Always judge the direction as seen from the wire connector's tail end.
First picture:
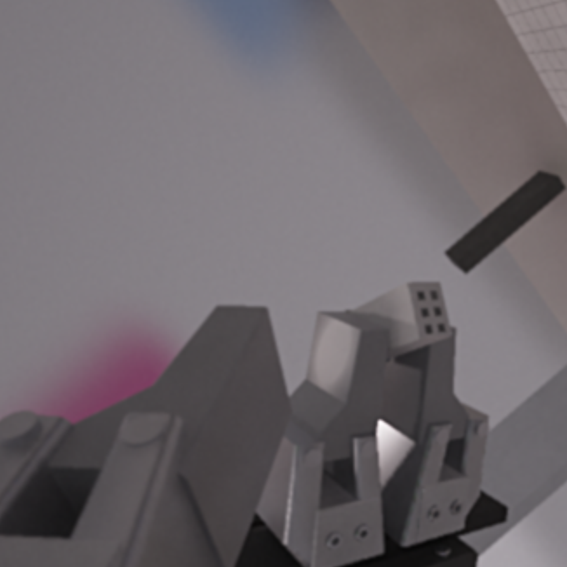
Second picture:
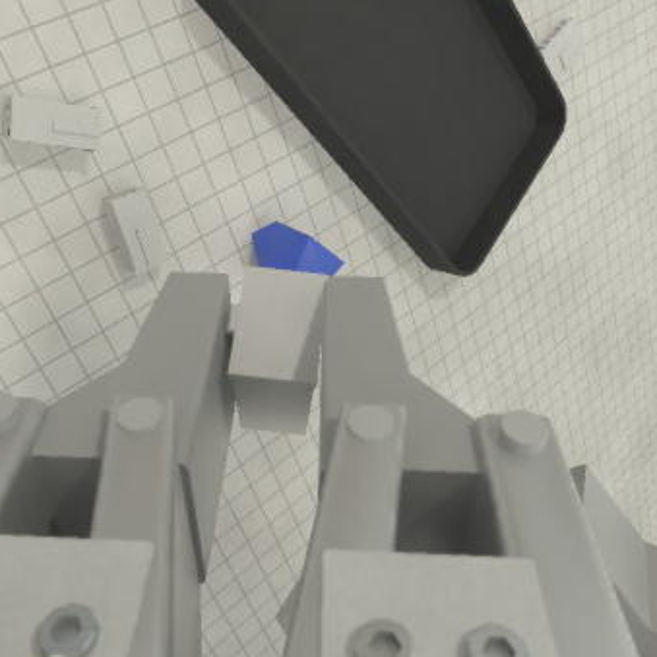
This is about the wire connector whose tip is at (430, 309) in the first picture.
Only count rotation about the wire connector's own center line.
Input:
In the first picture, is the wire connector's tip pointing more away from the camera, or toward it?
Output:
toward
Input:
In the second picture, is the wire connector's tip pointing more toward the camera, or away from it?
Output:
away
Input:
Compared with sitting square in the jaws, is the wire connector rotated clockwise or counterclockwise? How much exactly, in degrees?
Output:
clockwise, 4°
